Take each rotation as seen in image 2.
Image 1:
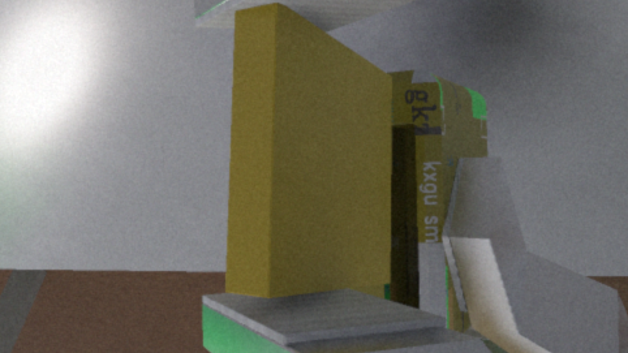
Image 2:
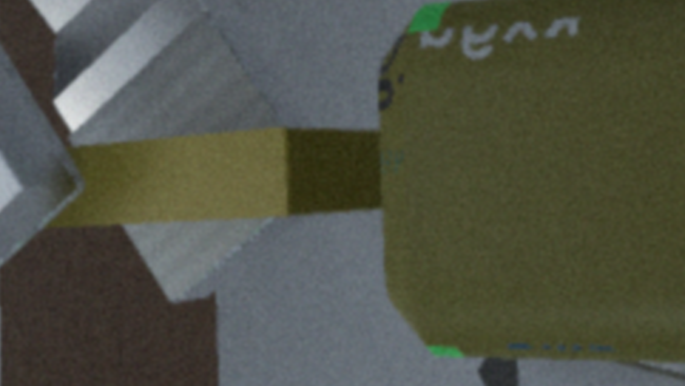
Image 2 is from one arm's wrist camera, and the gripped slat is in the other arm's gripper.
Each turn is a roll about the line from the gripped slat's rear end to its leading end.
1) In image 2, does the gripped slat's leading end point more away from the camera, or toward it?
toward
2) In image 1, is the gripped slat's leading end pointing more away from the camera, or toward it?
away
